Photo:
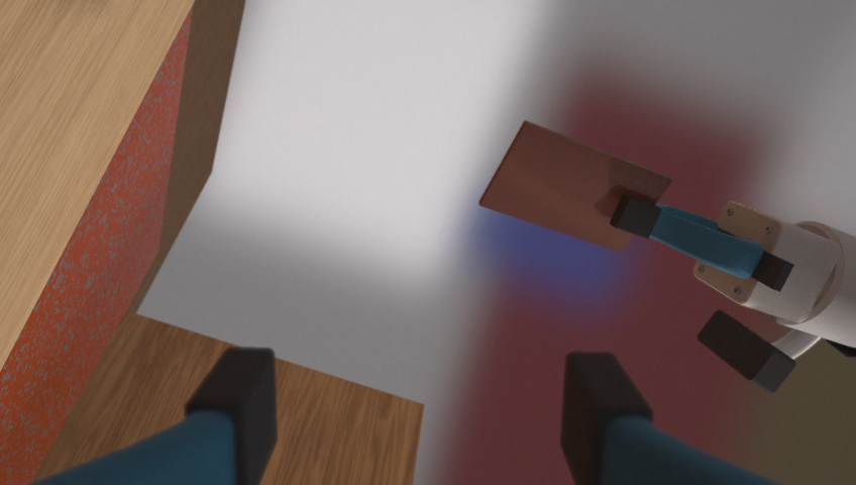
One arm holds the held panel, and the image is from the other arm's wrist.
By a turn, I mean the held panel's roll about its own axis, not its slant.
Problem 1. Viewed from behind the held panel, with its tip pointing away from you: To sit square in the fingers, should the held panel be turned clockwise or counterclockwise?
Clockwise
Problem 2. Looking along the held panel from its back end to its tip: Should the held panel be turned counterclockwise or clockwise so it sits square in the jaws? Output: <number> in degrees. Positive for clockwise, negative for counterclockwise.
17.1
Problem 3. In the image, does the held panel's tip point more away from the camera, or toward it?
Toward
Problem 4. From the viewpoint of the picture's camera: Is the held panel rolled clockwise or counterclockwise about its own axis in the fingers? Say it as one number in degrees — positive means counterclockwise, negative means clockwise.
-17.1
